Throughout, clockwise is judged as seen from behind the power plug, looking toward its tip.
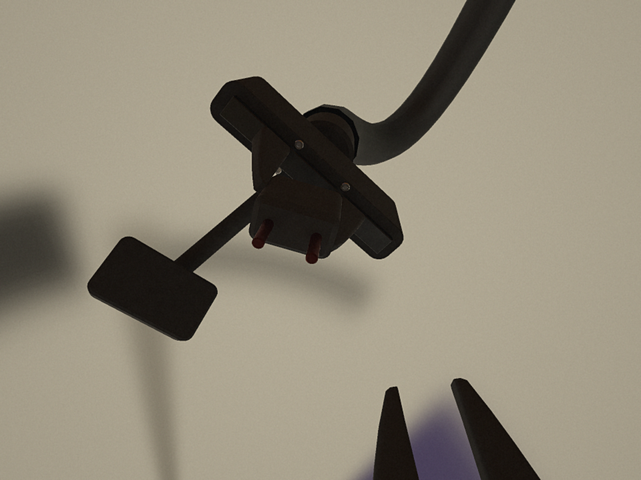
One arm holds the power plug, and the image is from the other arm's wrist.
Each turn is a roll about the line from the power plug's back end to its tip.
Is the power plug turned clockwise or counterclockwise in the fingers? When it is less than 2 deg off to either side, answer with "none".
Clockwise

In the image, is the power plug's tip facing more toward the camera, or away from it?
Toward

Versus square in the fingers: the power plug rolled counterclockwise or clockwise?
Clockwise
